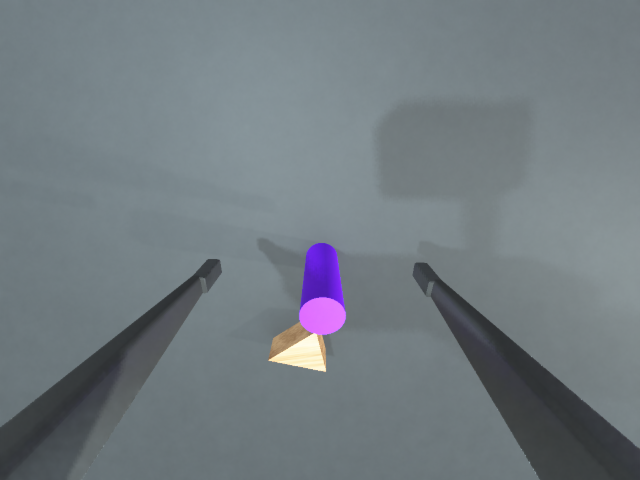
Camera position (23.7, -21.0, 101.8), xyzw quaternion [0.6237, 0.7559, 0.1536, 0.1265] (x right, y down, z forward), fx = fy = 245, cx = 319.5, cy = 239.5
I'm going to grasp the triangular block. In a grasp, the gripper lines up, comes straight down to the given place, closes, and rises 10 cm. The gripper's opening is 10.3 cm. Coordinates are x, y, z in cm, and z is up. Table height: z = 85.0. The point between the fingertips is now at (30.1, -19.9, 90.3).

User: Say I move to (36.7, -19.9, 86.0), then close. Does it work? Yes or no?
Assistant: No
